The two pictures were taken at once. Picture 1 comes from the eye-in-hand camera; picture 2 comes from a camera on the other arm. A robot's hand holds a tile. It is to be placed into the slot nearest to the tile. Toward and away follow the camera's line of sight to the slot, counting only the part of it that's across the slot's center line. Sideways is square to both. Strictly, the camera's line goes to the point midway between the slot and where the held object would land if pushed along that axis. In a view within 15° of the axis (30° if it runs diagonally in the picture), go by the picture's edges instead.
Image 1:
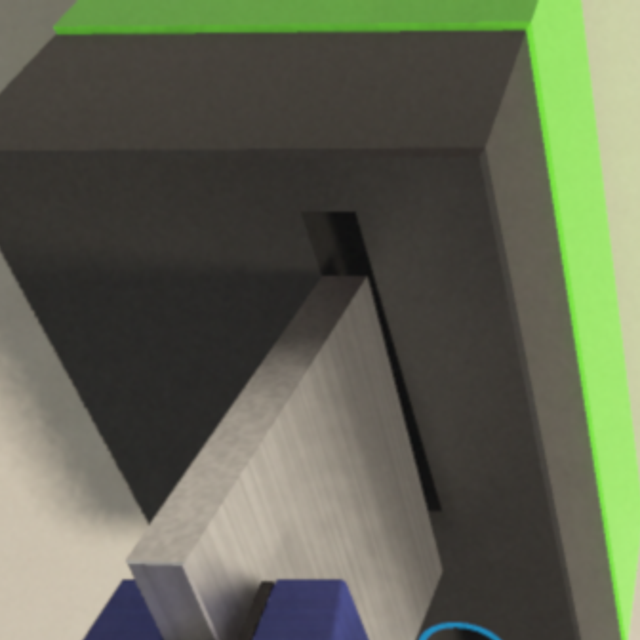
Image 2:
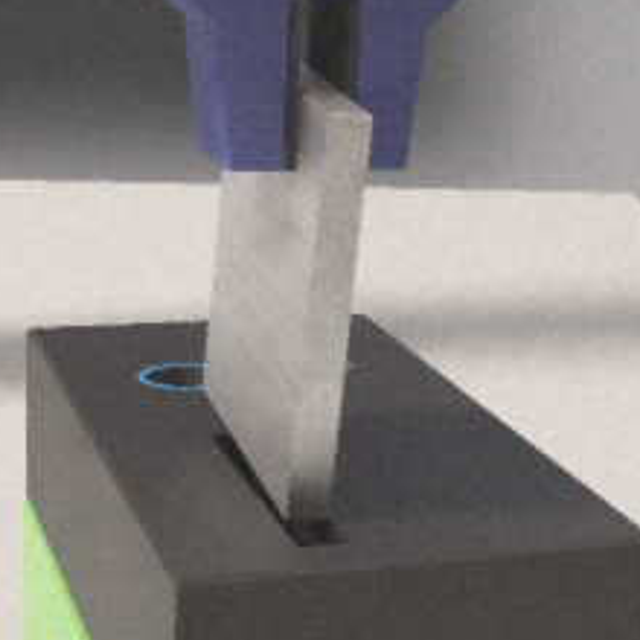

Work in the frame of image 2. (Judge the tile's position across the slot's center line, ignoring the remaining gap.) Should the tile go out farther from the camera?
No
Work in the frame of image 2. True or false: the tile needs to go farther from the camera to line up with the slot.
False
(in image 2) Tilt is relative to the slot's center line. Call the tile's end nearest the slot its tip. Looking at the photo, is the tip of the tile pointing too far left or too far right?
It's pointing too far left.
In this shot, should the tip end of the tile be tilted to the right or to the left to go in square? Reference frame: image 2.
It should be tilted to the right.
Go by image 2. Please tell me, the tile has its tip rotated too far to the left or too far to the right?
Too far to the left.
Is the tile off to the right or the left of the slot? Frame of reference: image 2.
It's off to the left.
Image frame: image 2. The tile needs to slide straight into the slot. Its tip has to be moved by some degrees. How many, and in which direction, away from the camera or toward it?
4.5 degrees, toward the camera.
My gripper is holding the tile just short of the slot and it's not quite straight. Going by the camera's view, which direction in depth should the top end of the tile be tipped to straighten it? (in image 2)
Away from the camera
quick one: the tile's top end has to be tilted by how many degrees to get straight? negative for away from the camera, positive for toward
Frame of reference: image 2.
-4.5°
